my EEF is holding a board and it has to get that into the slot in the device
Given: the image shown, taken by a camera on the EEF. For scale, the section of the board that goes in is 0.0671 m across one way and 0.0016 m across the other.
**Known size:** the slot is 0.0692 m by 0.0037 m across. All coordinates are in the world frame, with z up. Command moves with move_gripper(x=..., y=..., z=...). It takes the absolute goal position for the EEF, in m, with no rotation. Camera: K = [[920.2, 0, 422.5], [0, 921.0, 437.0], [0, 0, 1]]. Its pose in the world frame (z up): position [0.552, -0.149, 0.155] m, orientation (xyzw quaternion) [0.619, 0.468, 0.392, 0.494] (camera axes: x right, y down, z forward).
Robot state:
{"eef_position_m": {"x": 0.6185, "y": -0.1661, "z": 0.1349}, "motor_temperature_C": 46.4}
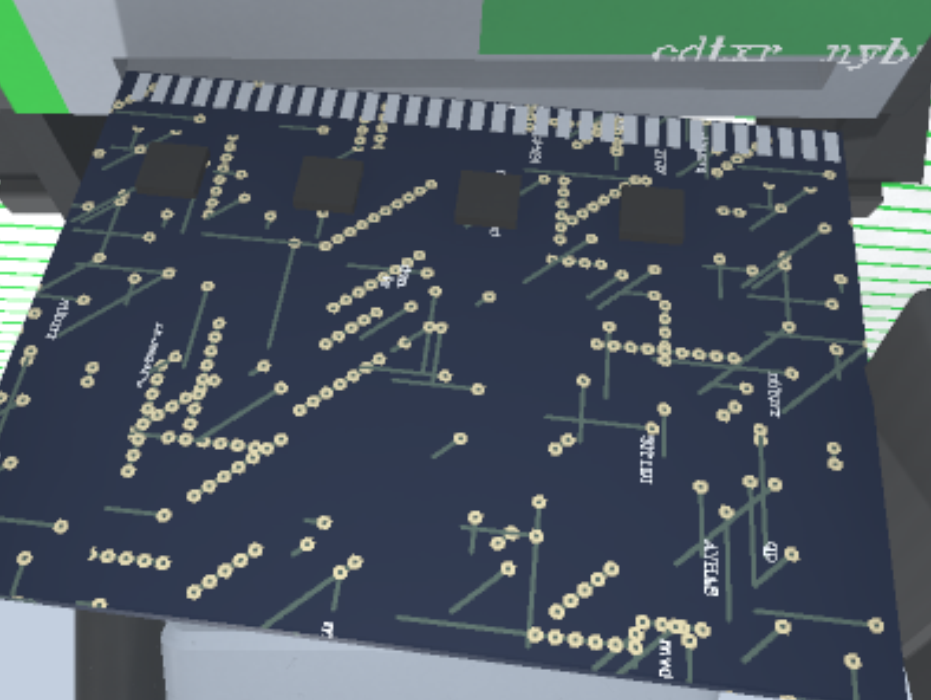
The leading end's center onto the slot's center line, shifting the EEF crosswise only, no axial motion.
move_gripper(x=0.6195, y=-0.1663, z=0.1351)
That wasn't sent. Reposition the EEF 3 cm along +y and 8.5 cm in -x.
move_gripper(x=0.5335, y=-0.1361, z=0.1349)
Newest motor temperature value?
46.4 C
